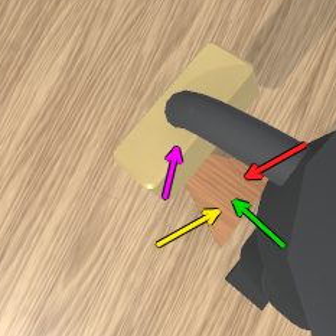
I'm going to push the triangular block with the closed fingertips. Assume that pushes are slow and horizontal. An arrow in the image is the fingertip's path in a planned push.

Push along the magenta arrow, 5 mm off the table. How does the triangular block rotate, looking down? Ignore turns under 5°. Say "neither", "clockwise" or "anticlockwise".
clockwise

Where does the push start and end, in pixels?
From [165, 197] to [176, 149]
